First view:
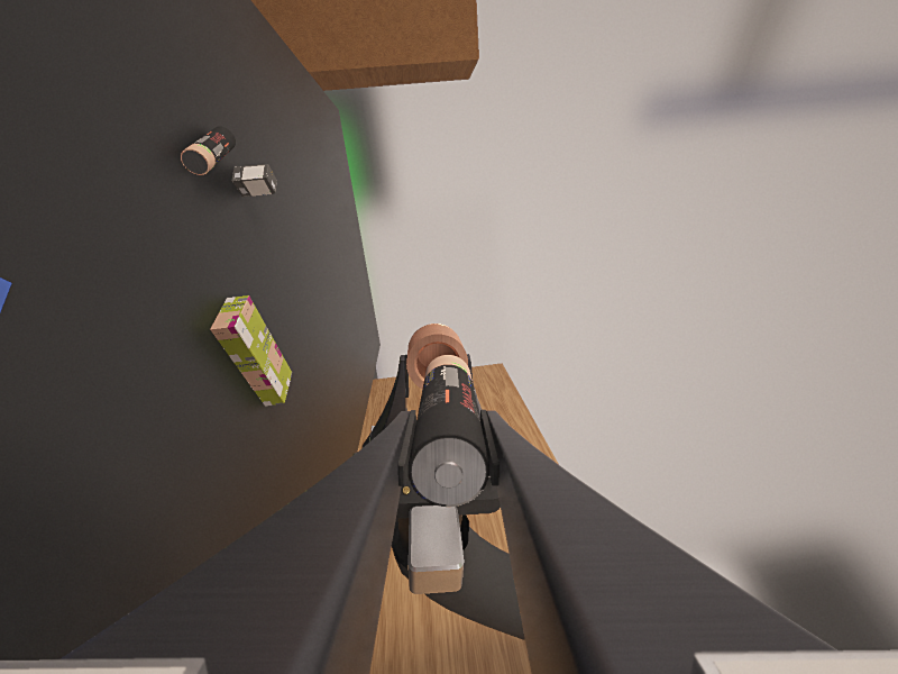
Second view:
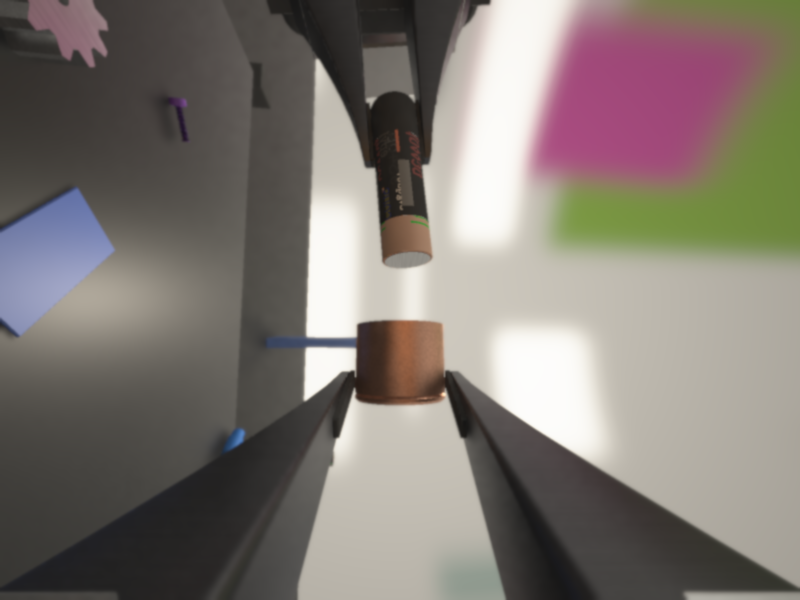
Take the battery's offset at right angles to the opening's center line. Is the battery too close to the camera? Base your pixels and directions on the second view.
No.
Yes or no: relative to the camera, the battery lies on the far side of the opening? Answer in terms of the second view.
Yes
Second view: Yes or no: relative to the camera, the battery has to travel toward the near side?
Yes
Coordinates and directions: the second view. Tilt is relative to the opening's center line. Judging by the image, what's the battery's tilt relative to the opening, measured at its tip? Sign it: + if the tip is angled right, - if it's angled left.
5°
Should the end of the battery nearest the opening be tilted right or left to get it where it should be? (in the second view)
left
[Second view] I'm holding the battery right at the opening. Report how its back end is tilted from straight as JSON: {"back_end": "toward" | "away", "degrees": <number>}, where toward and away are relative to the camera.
{"back_end": "away", "degrees": 2}
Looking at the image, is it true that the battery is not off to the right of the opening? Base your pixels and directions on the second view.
No
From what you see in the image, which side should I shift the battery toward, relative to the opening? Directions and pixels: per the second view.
The left
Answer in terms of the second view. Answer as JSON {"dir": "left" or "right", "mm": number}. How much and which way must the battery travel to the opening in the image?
{"dir": "left", "mm": 2.7}
